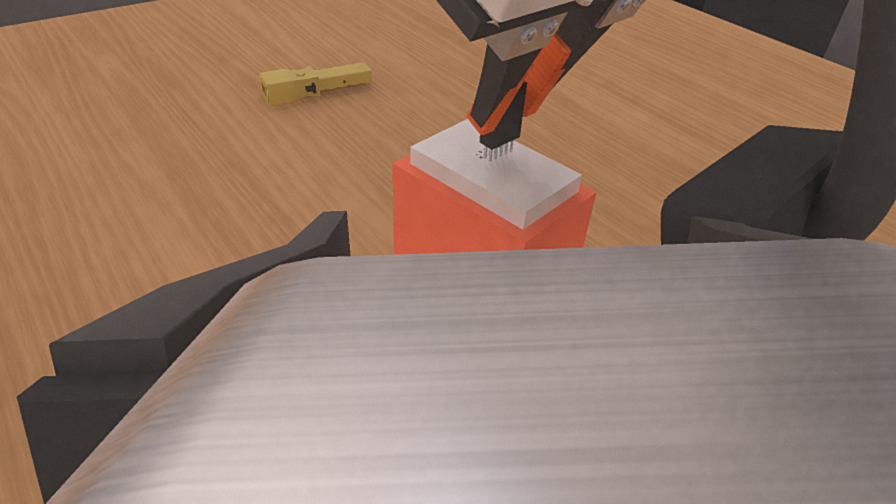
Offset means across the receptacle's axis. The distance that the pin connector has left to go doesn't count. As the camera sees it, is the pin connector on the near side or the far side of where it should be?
the near side
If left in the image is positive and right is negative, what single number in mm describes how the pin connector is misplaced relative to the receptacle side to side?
-3.7 mm
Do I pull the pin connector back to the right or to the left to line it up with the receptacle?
left
